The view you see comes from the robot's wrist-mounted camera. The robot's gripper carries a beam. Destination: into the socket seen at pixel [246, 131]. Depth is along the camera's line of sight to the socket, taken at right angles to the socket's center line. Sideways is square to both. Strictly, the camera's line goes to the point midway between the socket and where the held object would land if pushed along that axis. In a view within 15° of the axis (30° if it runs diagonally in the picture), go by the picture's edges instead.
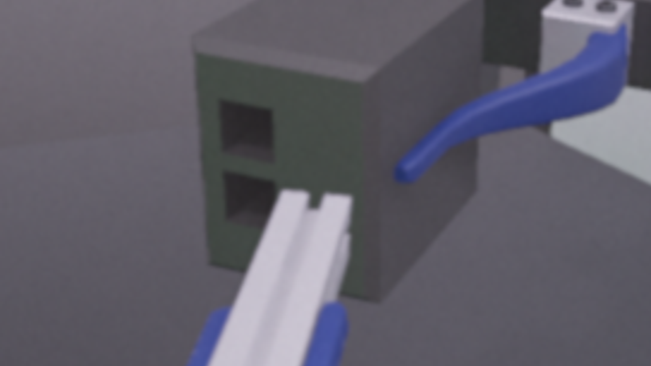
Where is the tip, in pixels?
(316, 223)
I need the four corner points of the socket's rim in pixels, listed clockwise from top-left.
(218, 98), (272, 109), (275, 164), (221, 153)
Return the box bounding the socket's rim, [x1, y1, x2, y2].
[218, 98, 275, 164]
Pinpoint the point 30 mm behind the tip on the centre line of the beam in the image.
(276, 335)
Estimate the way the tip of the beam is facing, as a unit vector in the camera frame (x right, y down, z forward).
[-0.01, -0.42, 0.91]
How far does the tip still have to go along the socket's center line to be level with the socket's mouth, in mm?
28 mm
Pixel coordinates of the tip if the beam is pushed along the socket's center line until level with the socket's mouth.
(394, 150)
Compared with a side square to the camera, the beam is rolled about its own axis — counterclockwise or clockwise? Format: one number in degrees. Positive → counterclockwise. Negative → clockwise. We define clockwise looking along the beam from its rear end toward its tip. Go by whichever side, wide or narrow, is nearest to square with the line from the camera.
15
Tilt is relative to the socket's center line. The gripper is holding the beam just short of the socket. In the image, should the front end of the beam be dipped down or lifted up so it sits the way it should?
down
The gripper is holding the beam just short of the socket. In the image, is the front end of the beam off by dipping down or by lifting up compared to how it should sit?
up
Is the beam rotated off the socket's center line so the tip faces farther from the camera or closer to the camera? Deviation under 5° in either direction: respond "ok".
Farther
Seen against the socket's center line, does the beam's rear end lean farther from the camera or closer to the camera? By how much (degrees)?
Closer, 13°
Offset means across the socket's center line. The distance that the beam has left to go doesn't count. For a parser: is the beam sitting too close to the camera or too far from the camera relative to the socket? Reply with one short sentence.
It is too close to the camera.
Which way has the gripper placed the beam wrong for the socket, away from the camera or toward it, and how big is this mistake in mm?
Toward the camera, 22 mm.
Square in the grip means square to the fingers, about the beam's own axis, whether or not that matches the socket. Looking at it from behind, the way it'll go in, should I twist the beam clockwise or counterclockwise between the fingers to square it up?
counterclockwise
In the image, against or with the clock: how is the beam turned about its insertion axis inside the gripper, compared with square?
with the clock
